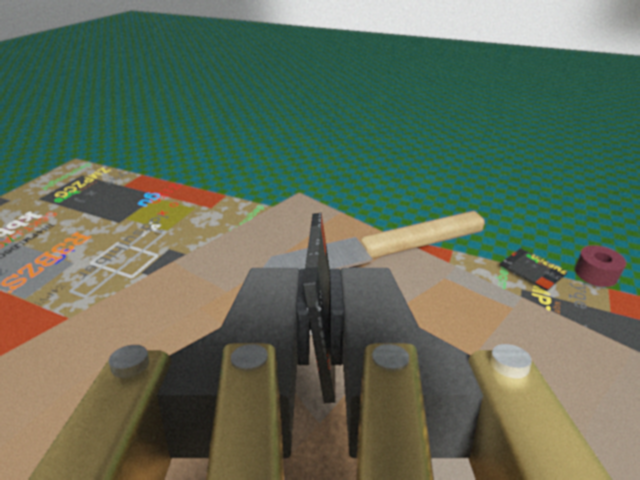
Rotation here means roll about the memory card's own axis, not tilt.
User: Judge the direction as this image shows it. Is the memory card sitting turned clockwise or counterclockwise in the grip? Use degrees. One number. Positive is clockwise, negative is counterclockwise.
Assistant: -8
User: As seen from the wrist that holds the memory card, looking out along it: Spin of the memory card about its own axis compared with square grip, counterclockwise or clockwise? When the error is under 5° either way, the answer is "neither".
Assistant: counterclockwise
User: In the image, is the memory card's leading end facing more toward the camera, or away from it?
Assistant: away
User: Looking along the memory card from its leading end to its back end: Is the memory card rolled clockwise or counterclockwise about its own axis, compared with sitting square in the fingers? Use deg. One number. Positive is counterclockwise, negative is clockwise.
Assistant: -8
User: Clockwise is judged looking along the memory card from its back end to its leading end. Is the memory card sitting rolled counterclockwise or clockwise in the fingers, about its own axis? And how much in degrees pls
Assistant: 8° counterclockwise
